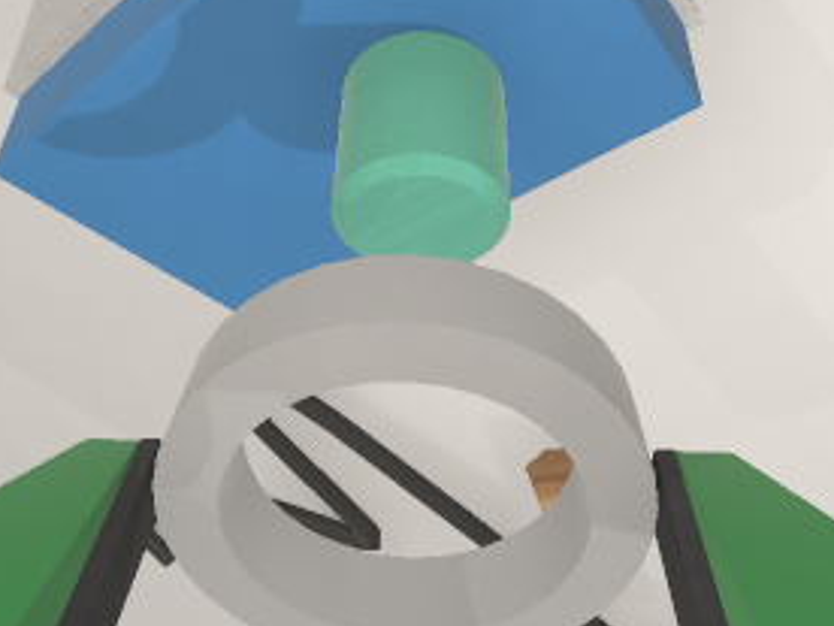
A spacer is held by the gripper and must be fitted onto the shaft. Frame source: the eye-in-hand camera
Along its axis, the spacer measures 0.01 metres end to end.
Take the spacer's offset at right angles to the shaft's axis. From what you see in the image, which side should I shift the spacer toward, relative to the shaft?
The right
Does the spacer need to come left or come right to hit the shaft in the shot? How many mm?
Right, 1 mm
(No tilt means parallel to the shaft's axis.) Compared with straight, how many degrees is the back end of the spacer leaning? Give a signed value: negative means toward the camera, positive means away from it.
-21.9°
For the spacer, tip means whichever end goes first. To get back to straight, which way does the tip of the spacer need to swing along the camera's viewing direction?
Toward the camera
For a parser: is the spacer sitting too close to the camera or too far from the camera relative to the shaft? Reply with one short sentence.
It is too close to the camera.
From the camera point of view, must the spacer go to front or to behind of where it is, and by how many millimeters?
To behind, 8 mm
